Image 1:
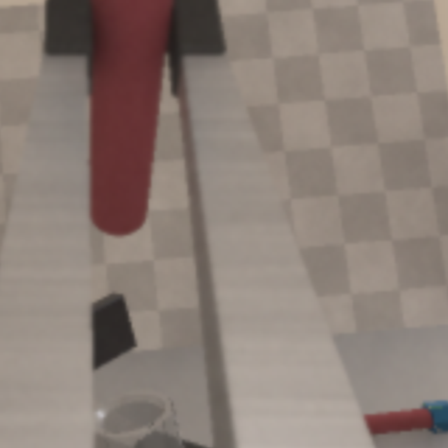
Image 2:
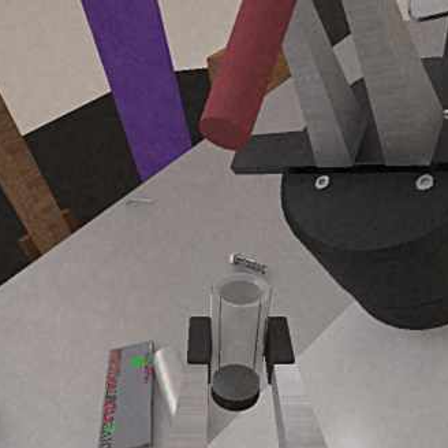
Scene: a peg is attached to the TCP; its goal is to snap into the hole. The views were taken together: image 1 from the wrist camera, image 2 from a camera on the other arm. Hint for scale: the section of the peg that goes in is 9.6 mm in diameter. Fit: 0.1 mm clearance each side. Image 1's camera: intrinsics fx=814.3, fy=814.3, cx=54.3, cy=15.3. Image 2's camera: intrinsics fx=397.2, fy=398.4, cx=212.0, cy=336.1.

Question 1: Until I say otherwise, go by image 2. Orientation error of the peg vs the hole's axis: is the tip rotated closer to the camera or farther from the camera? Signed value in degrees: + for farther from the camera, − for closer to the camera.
-45
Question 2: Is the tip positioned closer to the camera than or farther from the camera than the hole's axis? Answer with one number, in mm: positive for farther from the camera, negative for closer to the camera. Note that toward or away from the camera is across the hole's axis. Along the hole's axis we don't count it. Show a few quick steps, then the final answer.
Image 2: tip at (223, 134), hole at (241, 289)
Image 1: tip at (117, 209), hole at (130, 412)
Let g be the gap along the axis, d the offset away from image 2's camera, and s the offset to the right in image 2
s ≈ -4.7 mm
In image 2 it looks 27.9 mm out along the axis: 0.83 g + 0.56 d + 0.02 s = 27.9
In image 1 it looks 29.2 mm out along the axis: 0.9 g - 0.37 d - 0.24 s = 29.2
Solving: g = 32.2 mm, d = 2.3 mm
Final answer: 2.3
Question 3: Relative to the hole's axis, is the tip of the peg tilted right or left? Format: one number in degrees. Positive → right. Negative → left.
-16
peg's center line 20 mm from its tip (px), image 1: (122, 136)
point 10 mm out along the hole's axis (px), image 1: (116, 352)
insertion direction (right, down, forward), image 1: [0.22, 0.98, 0.00]
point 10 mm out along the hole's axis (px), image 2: (243, 250)
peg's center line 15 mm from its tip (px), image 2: (249, 60)
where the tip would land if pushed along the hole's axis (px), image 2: (221, 282)
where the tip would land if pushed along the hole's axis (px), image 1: (161, 403)
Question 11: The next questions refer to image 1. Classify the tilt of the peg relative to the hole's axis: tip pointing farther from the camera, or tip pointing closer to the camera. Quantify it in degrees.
47° farther
